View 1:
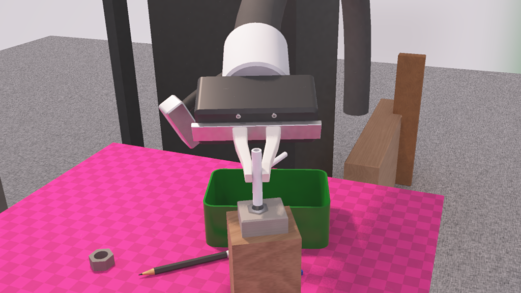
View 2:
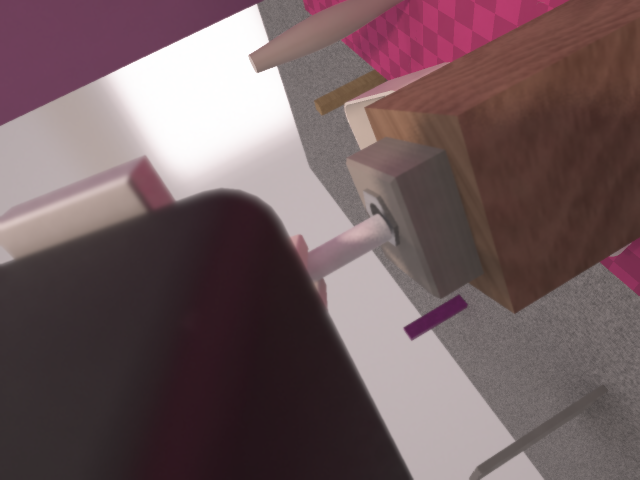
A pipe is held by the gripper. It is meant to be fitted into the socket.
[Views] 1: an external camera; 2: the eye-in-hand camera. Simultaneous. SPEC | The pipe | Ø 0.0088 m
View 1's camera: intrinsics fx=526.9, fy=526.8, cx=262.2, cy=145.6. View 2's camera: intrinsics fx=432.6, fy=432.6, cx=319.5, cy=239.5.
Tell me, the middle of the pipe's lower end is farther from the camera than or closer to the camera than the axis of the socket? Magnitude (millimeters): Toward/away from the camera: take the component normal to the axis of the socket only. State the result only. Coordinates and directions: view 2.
closer, 4.0 mm
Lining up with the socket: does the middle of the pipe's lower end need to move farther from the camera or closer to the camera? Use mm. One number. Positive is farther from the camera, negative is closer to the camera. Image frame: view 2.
4.0
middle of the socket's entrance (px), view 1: (257, 207)
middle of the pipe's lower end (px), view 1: (257, 203)
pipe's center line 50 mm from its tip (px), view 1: (256, 154)
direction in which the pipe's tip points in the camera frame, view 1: [0.02, 0.91, 0.41]
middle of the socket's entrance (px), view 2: (379, 218)
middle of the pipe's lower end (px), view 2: (383, 226)
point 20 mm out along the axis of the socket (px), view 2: (323, 249)
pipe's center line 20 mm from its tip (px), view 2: (326, 258)
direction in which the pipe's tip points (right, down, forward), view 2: [0.87, -0.48, 0.11]
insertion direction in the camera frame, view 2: [0.87, -0.48, 0.11]
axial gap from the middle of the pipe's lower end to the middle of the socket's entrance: 1.1 mm
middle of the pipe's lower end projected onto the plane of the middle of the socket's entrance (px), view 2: (386, 224)
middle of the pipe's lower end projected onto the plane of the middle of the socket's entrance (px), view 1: (257, 204)
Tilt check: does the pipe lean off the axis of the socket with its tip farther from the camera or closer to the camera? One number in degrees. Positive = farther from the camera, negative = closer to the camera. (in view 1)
0
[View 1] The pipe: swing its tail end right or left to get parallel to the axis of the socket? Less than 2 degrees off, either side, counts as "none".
none
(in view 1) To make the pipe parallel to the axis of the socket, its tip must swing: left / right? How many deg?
0 degrees
